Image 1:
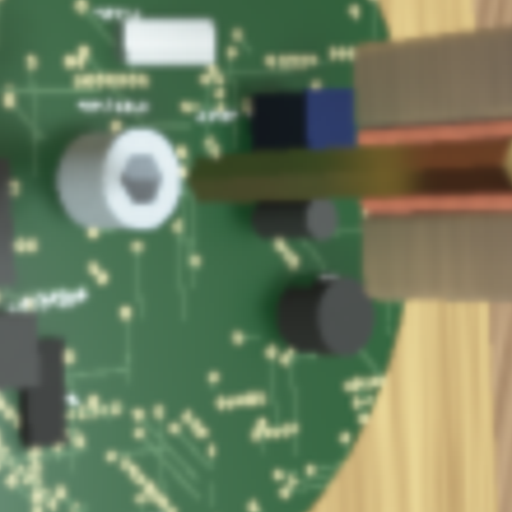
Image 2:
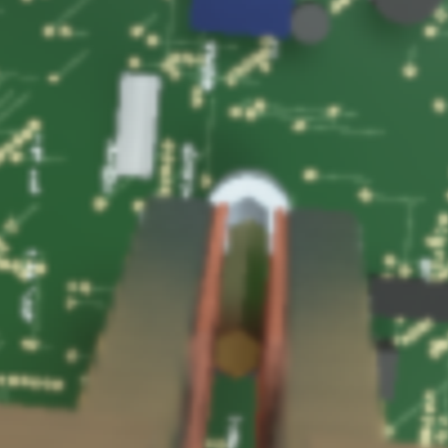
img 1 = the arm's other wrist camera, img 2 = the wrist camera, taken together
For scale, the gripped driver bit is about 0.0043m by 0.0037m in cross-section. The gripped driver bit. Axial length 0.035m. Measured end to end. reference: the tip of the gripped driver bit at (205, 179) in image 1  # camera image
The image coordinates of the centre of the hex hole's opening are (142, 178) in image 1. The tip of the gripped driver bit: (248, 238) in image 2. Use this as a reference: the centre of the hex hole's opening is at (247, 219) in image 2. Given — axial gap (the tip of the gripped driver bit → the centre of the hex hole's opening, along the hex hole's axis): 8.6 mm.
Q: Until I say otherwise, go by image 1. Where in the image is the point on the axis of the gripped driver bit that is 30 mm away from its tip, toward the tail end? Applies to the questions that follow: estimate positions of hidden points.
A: (467, 166)
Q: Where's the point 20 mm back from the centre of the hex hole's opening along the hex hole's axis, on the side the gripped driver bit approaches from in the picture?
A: (309, 170)
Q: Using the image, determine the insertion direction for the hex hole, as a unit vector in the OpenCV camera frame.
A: [-0.59, 0.03, 0.80]
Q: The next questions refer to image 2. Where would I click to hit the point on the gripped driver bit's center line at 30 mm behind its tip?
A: (239, 332)
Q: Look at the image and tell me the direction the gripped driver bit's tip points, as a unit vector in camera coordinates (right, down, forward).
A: [0.06, -0.28, 0.96]
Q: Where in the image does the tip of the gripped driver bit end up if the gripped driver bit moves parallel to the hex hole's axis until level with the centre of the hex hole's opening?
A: (249, 224)
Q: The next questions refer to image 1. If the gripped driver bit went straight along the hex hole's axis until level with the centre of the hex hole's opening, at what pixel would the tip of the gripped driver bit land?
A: (137, 182)
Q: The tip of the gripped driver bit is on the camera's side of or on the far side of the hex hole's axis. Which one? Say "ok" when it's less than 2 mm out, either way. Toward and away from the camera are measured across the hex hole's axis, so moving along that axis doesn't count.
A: ok
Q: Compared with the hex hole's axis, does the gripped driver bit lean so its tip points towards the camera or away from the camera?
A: Away
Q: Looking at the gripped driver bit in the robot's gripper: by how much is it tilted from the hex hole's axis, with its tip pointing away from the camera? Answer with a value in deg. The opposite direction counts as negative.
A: 5
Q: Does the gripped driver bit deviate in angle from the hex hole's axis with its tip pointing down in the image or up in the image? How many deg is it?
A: 0 degrees
